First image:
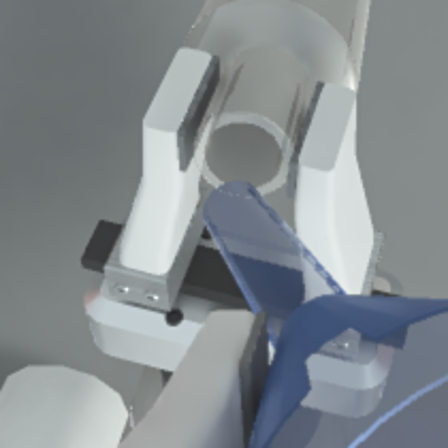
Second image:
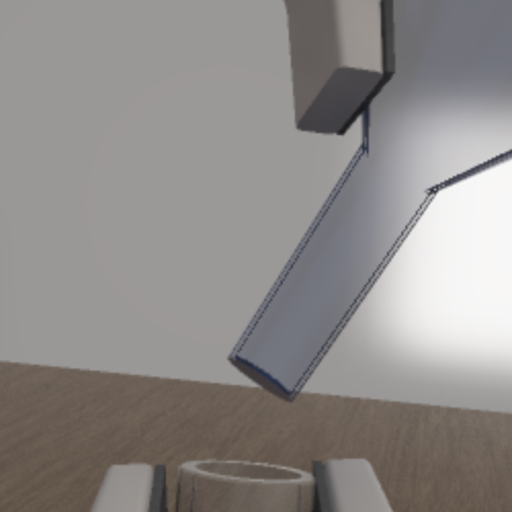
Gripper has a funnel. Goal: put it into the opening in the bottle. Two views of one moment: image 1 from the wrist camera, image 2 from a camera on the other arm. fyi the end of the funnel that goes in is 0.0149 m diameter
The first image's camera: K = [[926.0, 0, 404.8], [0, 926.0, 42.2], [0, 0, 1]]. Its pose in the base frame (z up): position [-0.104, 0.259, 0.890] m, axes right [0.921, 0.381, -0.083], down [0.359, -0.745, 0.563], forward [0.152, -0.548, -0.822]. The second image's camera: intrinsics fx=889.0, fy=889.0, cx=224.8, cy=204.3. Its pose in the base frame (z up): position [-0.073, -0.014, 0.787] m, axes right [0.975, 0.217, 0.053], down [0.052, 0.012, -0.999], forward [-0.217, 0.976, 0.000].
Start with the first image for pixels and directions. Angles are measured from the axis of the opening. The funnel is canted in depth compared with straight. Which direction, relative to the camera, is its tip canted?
Away from the camera
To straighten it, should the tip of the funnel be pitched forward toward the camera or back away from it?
The tip should be pitched forward toward the camera.
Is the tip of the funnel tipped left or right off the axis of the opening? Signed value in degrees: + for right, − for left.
-28
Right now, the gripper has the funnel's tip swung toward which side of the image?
Left
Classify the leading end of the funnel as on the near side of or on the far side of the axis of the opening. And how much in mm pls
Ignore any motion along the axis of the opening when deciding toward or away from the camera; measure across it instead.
2.9 mm to the far side
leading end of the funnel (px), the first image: [231, 207]
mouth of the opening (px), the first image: [243, 156]
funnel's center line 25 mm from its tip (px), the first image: [279, 275]
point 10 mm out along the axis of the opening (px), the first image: [234, 183]
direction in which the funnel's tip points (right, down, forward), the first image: [-0.49, -0.34, 0.80]
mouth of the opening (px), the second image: [248, 470]
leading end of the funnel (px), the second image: [259, 379]
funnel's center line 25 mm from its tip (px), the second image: [345, 249]
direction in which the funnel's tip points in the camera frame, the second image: [-0.56, 0.78, -0.27]
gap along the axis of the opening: 13.9 mm
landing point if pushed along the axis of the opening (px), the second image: [252, 473]
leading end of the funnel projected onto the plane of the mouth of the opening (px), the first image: [244, 168]
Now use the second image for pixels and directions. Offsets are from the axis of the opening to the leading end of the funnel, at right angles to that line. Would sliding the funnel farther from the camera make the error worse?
No
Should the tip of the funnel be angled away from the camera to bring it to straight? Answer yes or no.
yes
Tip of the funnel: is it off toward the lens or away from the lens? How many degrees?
Toward the lens, 11°
